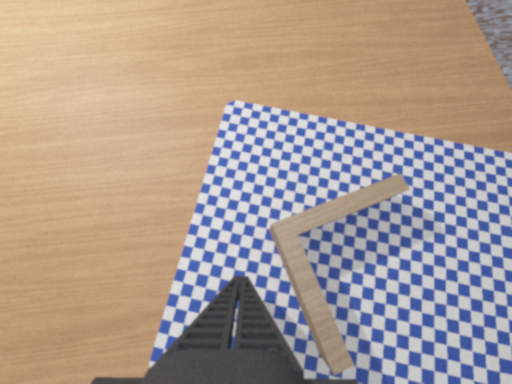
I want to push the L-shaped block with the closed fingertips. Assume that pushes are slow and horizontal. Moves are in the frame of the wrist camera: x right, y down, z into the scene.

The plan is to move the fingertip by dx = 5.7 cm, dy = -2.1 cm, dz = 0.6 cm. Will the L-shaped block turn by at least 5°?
No.

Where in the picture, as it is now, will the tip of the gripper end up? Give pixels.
(312, 251)

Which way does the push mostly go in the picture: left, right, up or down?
right

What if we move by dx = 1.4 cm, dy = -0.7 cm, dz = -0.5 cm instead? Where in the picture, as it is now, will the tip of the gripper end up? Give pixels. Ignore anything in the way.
(259, 272)

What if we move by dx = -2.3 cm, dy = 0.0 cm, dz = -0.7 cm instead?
(208, 284)

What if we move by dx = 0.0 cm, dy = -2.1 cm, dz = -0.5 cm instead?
(240, 255)

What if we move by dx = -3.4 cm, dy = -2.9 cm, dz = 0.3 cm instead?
(198, 242)
